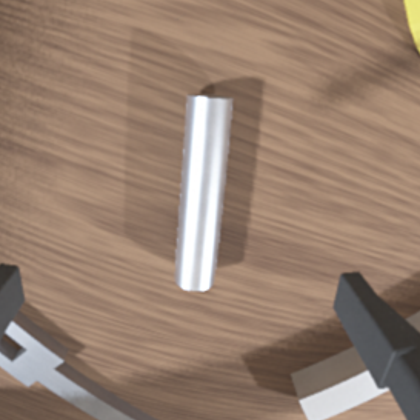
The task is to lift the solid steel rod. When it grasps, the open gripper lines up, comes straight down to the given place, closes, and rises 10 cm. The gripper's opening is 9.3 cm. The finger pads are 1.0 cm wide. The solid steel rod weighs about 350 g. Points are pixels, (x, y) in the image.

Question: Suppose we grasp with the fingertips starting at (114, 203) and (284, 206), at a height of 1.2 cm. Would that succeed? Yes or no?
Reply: Yes
